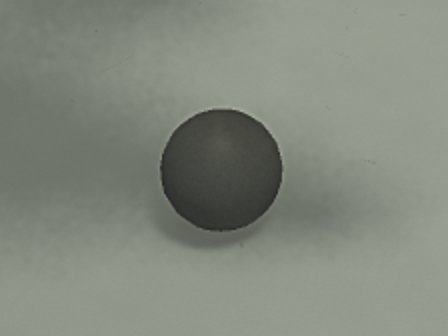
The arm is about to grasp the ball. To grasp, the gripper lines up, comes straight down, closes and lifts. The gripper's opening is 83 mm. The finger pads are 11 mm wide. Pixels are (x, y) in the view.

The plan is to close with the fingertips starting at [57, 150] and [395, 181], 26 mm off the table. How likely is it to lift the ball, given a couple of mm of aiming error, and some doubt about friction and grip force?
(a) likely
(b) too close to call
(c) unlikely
c
